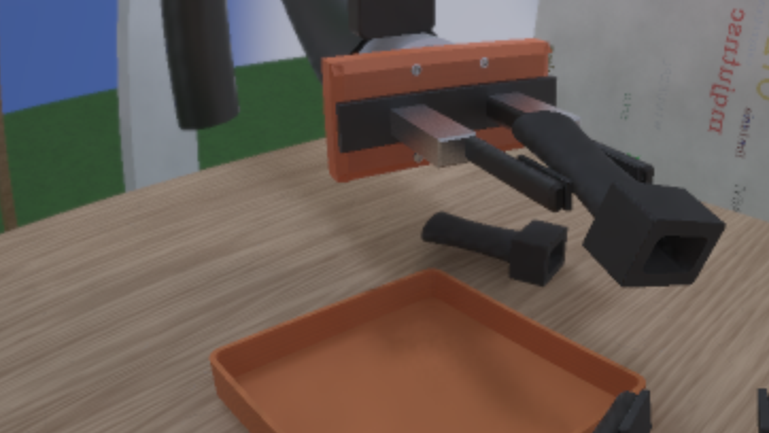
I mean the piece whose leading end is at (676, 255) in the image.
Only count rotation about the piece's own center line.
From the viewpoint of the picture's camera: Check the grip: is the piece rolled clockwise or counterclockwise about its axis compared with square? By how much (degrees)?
Clockwise, 17 degrees
